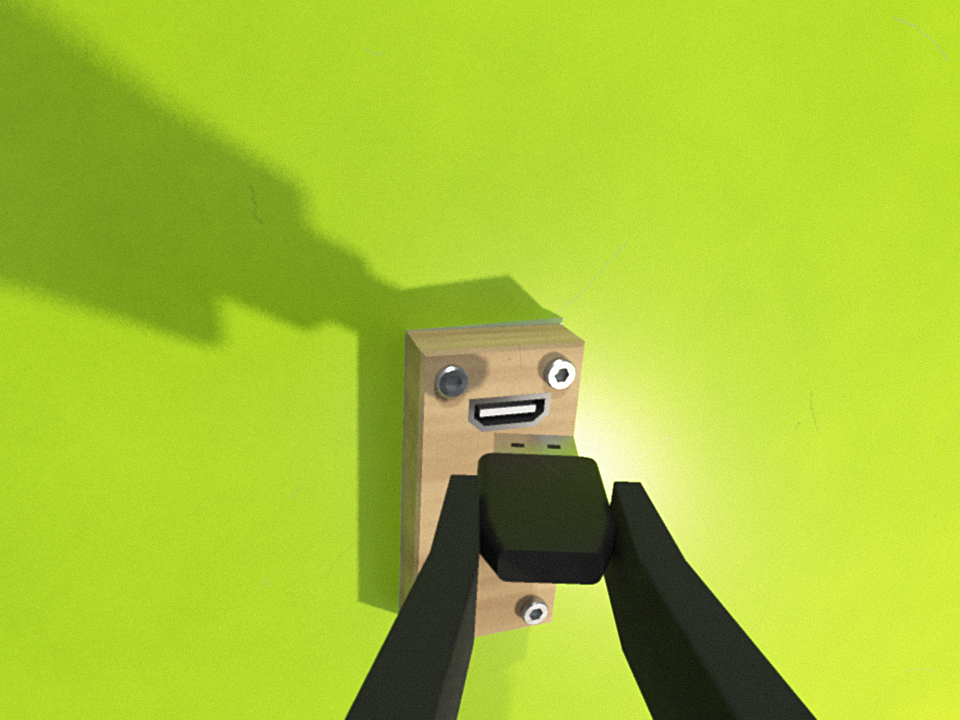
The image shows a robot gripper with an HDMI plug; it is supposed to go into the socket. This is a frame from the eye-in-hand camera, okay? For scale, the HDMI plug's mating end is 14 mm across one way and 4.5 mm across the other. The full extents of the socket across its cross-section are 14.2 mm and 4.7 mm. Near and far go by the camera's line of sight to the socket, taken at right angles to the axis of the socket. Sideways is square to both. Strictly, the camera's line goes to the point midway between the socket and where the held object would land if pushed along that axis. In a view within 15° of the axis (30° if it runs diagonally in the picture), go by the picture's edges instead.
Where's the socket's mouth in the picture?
(509, 412)
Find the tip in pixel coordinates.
(532, 444)
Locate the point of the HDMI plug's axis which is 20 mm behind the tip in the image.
(542, 512)
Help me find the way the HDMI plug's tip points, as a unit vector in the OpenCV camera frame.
[-0.01, -0.40, 0.92]
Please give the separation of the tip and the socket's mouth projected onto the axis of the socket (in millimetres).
10.6
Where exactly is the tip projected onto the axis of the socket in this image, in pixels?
(531, 437)
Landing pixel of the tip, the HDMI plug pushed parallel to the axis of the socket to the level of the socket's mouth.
(511, 419)
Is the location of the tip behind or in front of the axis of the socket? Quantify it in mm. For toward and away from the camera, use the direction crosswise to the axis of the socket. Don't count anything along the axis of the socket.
1.3 mm behind
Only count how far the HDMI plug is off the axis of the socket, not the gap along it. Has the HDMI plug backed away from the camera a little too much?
Yes
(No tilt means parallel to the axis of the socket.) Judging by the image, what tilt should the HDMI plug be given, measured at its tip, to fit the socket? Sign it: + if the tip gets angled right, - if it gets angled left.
-16°
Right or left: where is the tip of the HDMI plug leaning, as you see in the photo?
right
